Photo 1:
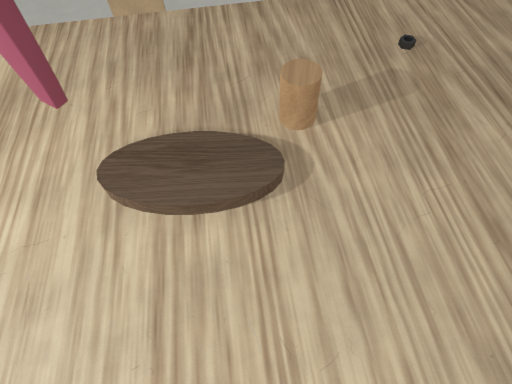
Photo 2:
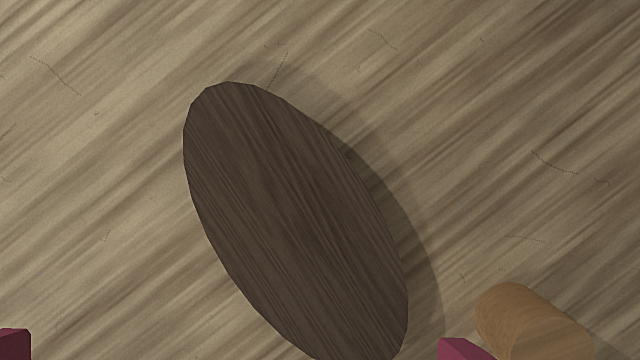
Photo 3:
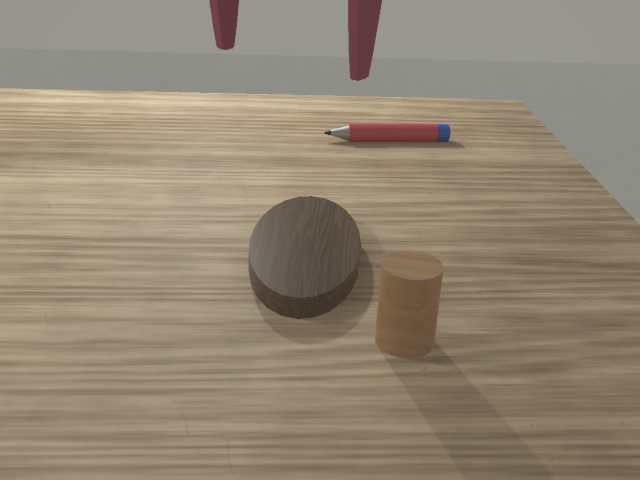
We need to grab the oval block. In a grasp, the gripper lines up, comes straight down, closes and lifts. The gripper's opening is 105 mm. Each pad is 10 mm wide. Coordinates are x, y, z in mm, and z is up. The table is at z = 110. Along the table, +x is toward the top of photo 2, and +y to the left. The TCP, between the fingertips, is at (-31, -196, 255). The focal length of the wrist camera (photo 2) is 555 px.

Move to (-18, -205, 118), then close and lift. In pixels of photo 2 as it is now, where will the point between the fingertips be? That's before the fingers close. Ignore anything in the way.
(289, 218)

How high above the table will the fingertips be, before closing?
8 mm

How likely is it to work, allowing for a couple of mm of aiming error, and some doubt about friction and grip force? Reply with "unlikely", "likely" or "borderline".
borderline

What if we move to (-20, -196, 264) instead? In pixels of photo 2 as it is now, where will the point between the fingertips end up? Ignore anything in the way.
(230, 324)

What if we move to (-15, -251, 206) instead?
(411, 248)

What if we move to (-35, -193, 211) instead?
(243, 312)

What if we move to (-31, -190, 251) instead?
(213, 346)

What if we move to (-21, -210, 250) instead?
(290, 307)
